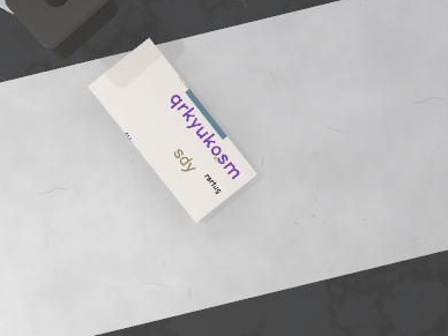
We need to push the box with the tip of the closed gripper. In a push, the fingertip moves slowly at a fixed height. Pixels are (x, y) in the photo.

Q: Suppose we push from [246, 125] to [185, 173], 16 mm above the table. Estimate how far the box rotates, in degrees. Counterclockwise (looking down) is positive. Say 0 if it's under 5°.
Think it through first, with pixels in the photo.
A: In the photo, it goes mostly left.
The center of mass is at [173, 132].
The push's line passes below the center of mass.
Pushing left, below the center of mass, turns it clockwise.
Answer: -39
